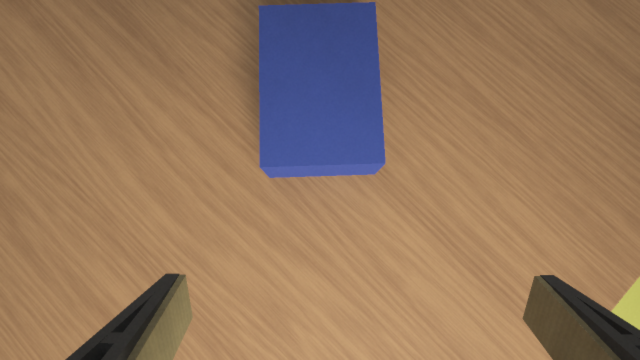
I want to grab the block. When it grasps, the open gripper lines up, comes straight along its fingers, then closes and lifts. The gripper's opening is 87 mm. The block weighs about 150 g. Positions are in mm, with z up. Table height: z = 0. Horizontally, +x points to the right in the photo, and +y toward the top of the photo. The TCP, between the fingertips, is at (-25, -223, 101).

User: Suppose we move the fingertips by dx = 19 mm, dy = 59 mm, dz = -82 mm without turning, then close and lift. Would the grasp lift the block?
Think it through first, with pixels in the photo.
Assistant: Open fingertips: (291, 148) and (458, 149)
Their height above the table: 18 mm
Way in: a finger hits the block at (277, 166).
Answer: No.

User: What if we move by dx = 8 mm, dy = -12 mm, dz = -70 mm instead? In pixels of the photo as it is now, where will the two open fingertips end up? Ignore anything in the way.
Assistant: (263, 295) and (454, 296)

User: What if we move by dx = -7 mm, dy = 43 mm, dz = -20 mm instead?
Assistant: (199, 149) and (459, 150)

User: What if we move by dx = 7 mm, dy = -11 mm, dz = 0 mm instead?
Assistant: (213, 340) and (557, 341)
